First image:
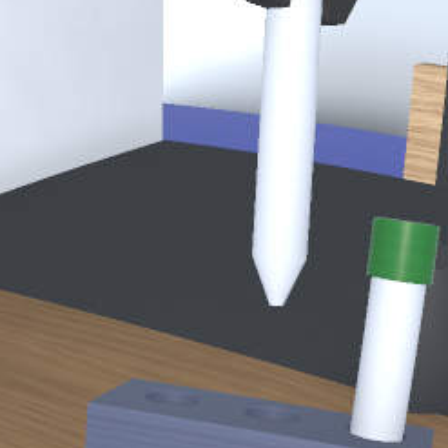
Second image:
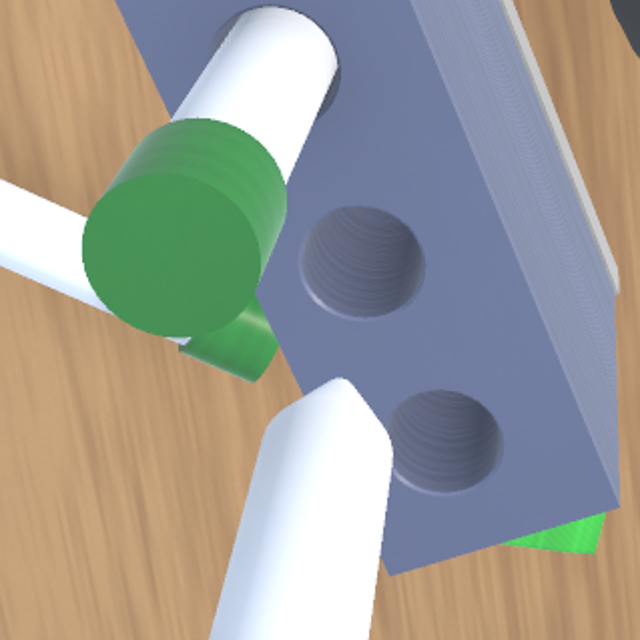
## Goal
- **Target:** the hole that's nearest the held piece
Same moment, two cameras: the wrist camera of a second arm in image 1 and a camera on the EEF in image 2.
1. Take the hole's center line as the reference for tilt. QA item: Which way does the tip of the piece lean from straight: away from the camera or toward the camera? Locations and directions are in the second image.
The tip leans 2° toward the camera.
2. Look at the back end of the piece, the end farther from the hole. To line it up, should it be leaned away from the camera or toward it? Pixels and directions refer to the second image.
Toward it
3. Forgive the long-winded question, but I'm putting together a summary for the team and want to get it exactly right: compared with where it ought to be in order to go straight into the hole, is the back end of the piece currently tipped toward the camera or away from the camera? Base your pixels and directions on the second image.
Away
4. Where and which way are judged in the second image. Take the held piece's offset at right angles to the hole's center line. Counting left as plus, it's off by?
-1.7 mm
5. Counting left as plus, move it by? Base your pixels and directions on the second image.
1.7 mm
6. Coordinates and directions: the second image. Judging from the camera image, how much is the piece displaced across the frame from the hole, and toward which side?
1.7 mm toward the right
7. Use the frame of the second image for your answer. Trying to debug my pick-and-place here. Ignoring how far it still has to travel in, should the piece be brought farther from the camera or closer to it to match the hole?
Closer
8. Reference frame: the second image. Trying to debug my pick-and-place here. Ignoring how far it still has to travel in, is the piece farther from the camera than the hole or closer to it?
Farther
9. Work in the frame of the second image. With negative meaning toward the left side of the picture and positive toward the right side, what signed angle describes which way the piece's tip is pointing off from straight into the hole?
-2°
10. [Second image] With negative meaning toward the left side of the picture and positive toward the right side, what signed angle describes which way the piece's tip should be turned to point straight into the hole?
+2°
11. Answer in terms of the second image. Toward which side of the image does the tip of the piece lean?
Left
